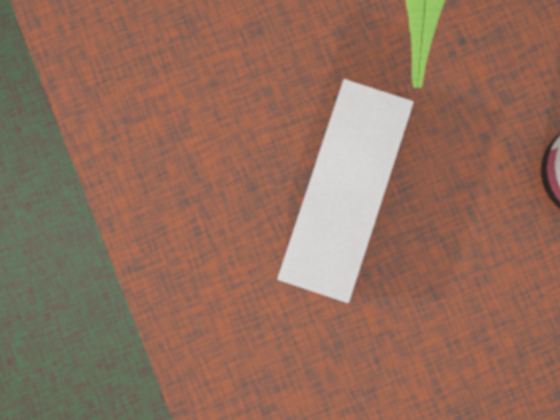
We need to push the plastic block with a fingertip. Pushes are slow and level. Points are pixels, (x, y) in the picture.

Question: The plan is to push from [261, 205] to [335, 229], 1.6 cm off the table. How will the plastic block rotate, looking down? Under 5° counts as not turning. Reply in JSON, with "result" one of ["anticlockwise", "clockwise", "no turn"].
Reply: {"result": "anticlockwise"}
